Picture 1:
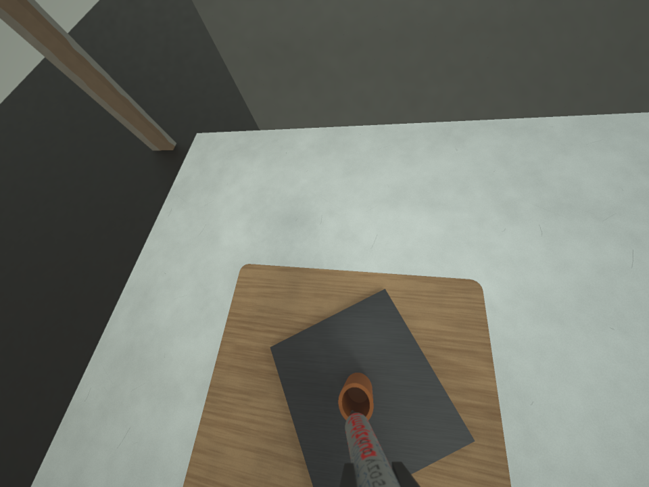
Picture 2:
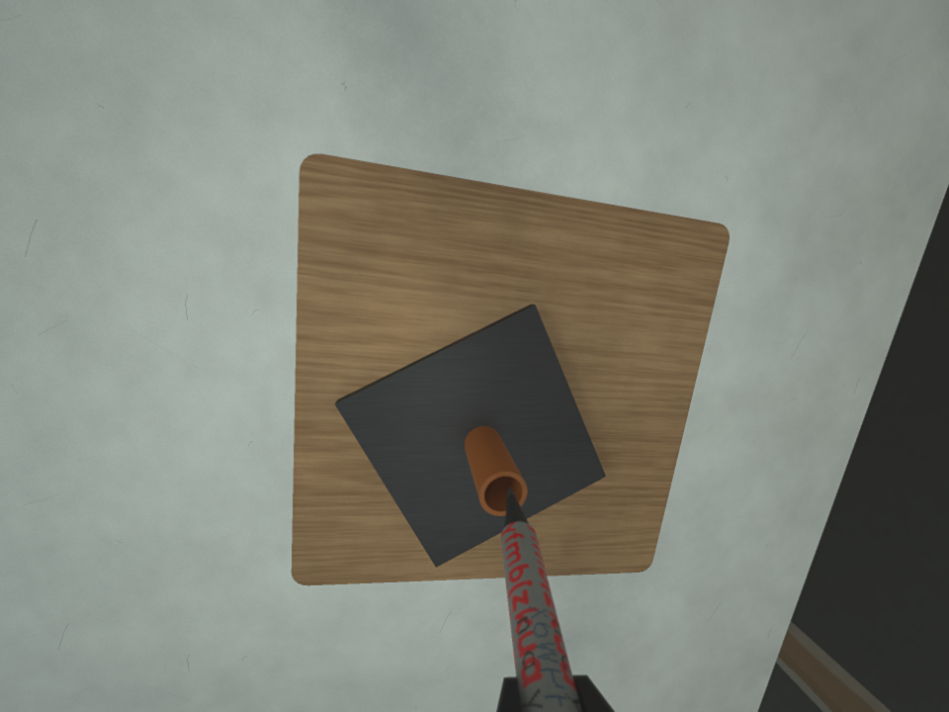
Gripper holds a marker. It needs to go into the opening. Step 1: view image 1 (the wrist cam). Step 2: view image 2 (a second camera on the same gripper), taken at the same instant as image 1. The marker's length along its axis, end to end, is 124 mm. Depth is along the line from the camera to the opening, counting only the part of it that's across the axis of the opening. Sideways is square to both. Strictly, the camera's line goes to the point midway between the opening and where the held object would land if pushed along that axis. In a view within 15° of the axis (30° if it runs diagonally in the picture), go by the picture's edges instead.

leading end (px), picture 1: (352, 411)
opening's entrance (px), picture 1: (355, 403)
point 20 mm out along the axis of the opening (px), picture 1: (354, 412)
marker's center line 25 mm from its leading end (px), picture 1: (356, 425)
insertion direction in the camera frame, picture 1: [0.18, 0.39, 0.90]
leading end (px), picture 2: (509, 488)
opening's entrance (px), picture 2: (503, 494)
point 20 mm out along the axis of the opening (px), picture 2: (515, 524)
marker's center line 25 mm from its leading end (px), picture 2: (516, 527)
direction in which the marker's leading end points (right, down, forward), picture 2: [0.00, -0.20, 0.98]
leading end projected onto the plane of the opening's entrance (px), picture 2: (508, 485)
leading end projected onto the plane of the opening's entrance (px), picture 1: (352, 410)
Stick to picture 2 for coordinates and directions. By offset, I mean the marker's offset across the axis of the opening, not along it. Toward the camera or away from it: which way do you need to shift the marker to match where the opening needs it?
Away
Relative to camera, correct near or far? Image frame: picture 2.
Far
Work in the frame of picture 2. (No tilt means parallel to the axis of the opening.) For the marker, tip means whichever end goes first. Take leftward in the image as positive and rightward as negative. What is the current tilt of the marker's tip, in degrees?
-8.6°
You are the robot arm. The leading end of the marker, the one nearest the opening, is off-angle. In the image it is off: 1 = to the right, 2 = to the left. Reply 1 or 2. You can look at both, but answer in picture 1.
2
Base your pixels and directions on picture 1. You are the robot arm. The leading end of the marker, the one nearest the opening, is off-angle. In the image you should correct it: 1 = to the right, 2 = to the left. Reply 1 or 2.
1
